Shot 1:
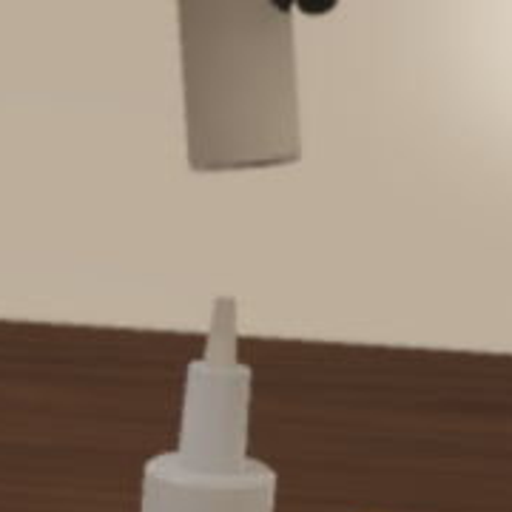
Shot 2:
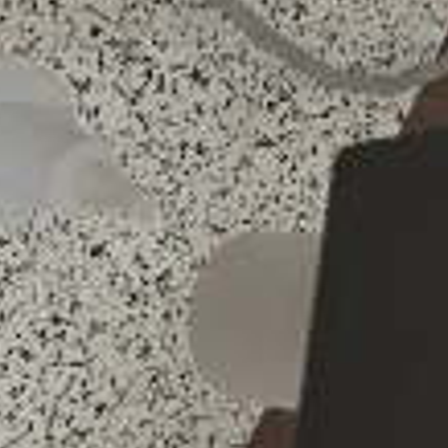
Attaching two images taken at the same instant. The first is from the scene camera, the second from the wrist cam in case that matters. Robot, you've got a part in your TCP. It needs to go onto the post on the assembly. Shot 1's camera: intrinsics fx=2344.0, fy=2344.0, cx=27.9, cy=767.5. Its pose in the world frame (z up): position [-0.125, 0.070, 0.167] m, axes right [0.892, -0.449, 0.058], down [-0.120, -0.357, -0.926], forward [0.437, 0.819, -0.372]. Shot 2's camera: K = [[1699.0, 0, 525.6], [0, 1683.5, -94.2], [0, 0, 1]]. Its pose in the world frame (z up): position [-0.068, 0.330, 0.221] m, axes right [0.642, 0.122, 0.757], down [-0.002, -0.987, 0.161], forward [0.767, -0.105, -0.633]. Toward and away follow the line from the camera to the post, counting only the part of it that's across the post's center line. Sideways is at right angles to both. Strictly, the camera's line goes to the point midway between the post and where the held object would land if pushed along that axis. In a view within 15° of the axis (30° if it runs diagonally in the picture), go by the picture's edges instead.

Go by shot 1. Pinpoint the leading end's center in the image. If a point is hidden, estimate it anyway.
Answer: (245, 165)
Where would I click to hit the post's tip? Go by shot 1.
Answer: (225, 298)
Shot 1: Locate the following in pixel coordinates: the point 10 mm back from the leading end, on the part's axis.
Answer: (238, 68)
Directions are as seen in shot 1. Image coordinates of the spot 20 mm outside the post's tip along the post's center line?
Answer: (242, 111)
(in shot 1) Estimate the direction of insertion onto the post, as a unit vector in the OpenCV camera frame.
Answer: [-0.06, 0.93, 0.37]
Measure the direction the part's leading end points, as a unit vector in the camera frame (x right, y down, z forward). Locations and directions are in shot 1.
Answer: [0.08, 0.98, 0.16]
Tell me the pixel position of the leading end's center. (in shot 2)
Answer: (253, 315)
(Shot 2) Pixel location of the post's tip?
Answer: (144, 206)
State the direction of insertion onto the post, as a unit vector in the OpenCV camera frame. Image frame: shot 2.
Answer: [-0.76, -0.16, 0.63]
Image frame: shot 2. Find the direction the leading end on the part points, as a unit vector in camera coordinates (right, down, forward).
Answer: [-0.74, 0.10, 0.66]
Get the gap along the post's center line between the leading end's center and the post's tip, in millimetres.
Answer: 15 mm
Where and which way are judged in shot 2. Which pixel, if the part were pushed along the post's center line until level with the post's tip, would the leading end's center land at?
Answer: (125, 254)
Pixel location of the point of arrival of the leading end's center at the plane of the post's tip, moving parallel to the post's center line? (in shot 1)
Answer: (232, 305)
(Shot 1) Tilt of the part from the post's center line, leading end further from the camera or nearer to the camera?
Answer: nearer
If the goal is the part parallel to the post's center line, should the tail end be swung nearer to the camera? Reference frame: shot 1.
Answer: yes
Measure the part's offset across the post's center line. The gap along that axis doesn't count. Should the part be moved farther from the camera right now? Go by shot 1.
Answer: Yes
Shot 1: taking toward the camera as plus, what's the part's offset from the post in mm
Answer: +4 mm
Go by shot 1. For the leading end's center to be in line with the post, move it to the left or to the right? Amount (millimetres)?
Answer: left, 1 mm
